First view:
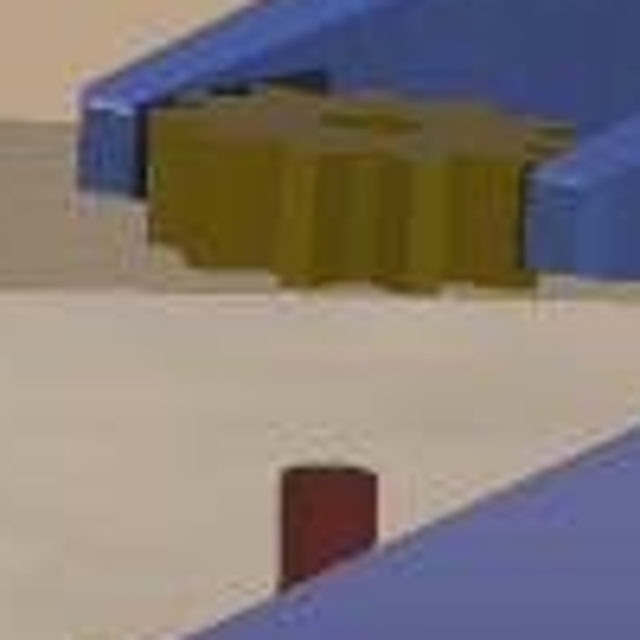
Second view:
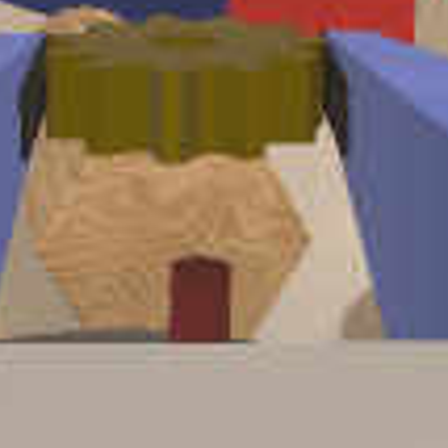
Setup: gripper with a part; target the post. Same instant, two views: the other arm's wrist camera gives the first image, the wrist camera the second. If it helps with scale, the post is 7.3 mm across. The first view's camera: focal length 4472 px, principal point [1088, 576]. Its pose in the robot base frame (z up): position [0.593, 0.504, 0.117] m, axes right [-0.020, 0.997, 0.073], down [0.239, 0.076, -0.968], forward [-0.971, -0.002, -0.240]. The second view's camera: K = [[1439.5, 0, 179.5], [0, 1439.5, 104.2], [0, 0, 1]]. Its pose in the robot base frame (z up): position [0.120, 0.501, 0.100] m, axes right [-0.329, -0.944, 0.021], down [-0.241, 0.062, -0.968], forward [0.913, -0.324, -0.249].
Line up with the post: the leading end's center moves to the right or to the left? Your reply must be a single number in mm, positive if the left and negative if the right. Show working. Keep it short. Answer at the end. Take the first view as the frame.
Leading end at [364, 252], post at [329, 474]
Gap along the axis ≈ 17.2 mm
Pushed straight on, it lands at [356, 478]
Its miss has a component of 27.2 px to the right
Scale that way ≈ 13.56 px/mm
Offset = 27.2 / 13.56 = 2.0 mm
=> +2.0

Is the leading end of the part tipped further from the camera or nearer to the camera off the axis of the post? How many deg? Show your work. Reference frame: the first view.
If it were straight, the part would be seen about 80° from end-on
It's seen about 79° from end-on
Its upper end leans 80 - 79 = 1° nearer to the camera, so its leading end points further from the camera
=> further, 1°

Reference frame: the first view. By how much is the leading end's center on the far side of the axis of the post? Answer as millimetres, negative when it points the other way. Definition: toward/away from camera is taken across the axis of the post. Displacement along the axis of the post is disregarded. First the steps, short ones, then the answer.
The first view: leading end at [364, 252], post at [329, 474]
The second view: leading end at [185, 124], post at [200, 267]
Let g be the gap along the axis, d the offset away from the first view's camera, and s the offset to the right in the first view
s ≈ 2.0 mm
In the first view it looks 16.5 mm out along the axis: 0.97 g + 0.23 d = 16.5
In the second view it looks 16.0 mm out along the axis: 0.93 g - 0.31 d - 0.18 s = 16.0
Solving: g = 17.3 mm, d = -1.0 mm
=> -1.0

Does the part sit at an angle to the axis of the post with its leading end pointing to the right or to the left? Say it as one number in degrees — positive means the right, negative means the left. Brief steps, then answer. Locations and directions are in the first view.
Leading end at [364, 252]
10 mm back along its center line: [372, 118]
If it were straight, that would be at [369, 117]
The difference has a component of 3.1 px to the right
At about 13.84 px/mm, that's 3.1 / 13.84 = 0.2 mm
Its upper end leans asin(0.2 / 10) = 1° that way, so its leading end points to the left
=> -1
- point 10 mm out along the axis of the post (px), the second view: [202, 185]
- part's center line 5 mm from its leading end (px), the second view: [184, 81]
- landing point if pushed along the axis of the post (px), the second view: [181, 267]

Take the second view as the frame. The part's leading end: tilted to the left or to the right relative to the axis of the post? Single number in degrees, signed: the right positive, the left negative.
+1

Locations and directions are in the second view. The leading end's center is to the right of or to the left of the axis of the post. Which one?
left

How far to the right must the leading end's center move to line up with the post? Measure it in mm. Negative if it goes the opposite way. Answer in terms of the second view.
+2.2
